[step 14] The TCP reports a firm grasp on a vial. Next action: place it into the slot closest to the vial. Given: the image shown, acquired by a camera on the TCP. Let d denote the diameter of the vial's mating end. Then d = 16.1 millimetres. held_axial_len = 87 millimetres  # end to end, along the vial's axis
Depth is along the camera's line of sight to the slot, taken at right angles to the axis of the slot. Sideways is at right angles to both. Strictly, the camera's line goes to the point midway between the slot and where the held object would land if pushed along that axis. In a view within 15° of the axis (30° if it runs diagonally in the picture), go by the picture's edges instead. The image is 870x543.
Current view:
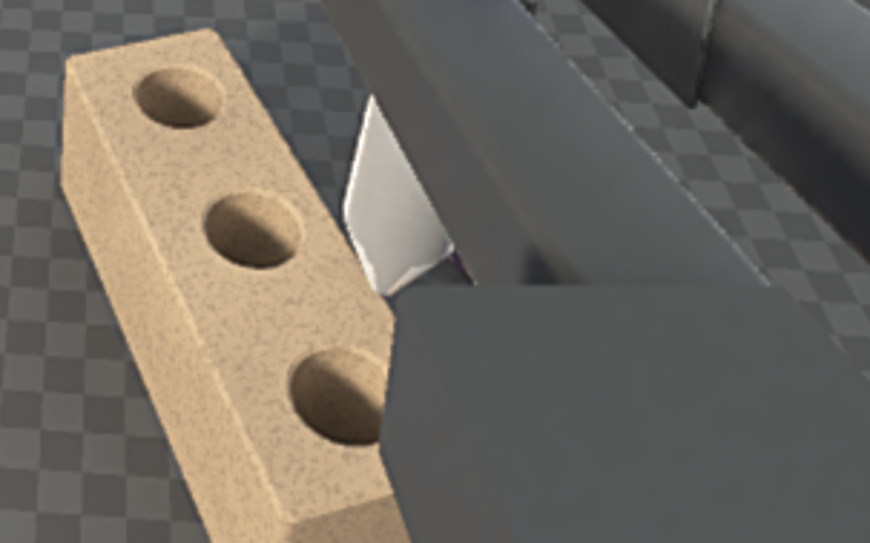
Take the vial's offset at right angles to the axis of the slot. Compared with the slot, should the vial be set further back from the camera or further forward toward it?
Further back
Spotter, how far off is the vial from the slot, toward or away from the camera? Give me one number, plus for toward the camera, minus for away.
+4.3 mm
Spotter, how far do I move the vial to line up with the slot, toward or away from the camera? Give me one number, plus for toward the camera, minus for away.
-4.3 mm
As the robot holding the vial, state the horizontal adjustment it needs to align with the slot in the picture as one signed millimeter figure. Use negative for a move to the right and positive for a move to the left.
+1.0 mm
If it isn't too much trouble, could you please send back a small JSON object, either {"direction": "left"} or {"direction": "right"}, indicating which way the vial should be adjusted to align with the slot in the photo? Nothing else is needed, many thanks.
{"direction": "left"}
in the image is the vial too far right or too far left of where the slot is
too far right
